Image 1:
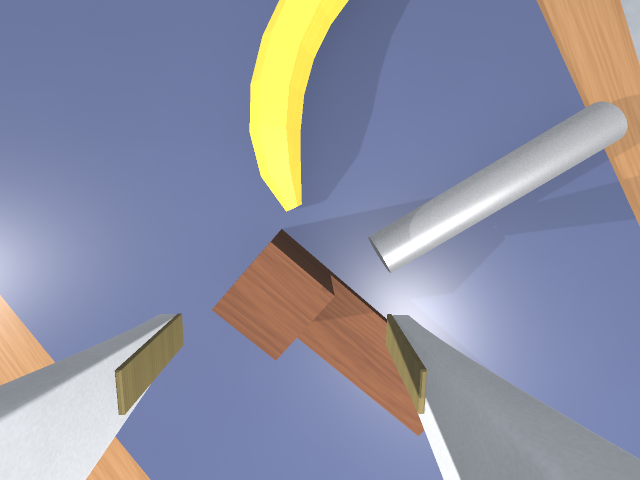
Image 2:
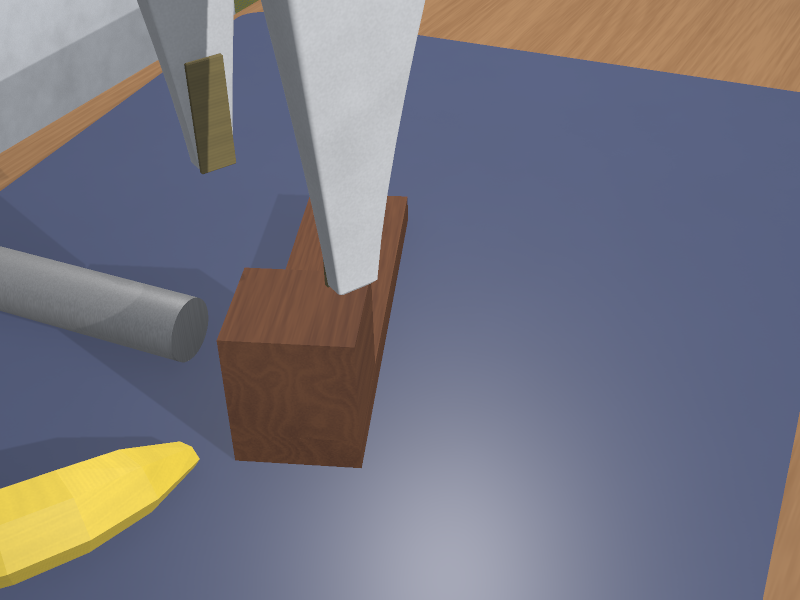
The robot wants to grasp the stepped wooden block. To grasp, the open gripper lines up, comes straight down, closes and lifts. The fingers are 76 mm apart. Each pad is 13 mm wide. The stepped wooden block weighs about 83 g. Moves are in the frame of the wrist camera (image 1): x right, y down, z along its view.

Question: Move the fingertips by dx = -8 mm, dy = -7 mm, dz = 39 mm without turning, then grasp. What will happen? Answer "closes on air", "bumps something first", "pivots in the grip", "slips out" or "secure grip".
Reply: secure grip

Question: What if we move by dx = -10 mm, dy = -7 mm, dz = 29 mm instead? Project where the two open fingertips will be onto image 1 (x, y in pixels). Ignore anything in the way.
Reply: (187, 297) and (351, 297)

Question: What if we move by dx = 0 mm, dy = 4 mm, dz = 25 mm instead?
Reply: (206, 321) and (375, 322)

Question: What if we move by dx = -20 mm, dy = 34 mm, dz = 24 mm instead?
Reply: (162, 390) and (331, 389)

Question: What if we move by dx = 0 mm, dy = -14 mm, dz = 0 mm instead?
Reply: (183, 290) and (386, 291)
